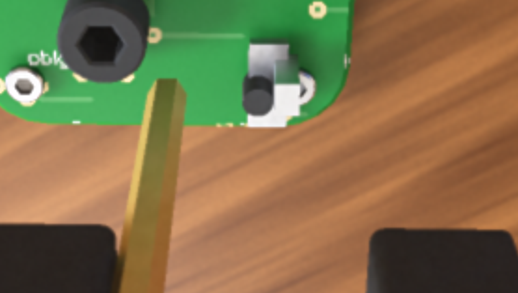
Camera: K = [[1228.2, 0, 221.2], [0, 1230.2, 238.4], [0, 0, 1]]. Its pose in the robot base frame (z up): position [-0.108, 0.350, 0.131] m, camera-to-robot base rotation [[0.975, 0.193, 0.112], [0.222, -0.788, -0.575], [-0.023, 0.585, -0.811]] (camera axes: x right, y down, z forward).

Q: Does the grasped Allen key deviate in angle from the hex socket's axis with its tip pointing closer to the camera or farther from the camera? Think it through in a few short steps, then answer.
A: Tip at (167, 93)
30 mm back along its center line: (143, 252)
If it were straight, that would be at (144, 287)
The difference has a component of 33.0 px closer to the camera
At about 10.6 px/mm, that's 33.0 / 10.6 = 3.1 mm
Its back end leans asin(3.1 / 30) = 6° that way, so its tip points farther from the camera
Answer: farther
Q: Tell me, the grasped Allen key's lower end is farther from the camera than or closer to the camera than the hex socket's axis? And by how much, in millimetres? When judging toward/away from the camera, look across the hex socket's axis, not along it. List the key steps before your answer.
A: Tip at (167, 93), hex socket at (101, 45)
Gap along the axis ≈ 4.4 mm
Pushed straight in, it lands at (170, 71)
Its miss has a component of 13.4 px farther from the camera
Scale that way ≈ 9.13 px/mm
Offset = 13.4 / 9.13 = 1.5 mm
Answer: farther, 1.5 mm
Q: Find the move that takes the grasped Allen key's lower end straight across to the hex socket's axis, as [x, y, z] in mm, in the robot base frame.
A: [-7.1, 1.2, 0.0]
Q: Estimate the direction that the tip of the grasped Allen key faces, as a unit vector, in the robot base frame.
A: [0.02, -0.10, -0.99]
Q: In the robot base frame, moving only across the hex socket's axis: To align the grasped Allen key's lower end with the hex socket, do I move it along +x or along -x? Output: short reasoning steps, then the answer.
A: Move right ≈ -7.0 mm, along [1.00, 0.03, 0.00]
Move farther from the camera ≈ -1.5 mm, along [0.03, -1.00, 0.00]
x: -7.0 × 1.0 + -1.5 × 0.03 = -7.0 mm
Answer: -x
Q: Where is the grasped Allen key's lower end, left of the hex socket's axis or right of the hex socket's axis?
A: right
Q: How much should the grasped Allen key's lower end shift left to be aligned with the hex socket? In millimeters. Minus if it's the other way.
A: 7.0
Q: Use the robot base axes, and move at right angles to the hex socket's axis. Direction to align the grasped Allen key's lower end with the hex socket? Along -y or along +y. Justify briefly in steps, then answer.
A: Move right ≈ -7.0 mm, along [1.00, 0.03, 0.00]
Move farther from the camera ≈ -1.5 mm, along [0.03, -1.00, 0.00]
y: -7.0 × 0.03 + -1.5 × -1.0 = 1.3 mm
Answer: +y
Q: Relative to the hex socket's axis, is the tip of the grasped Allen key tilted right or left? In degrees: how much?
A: right, 1°
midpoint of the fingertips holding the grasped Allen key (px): (242, 266)
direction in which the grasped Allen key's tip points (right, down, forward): [0.02, -0.50, 0.87]
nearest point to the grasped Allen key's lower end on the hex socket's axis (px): (96, 66)
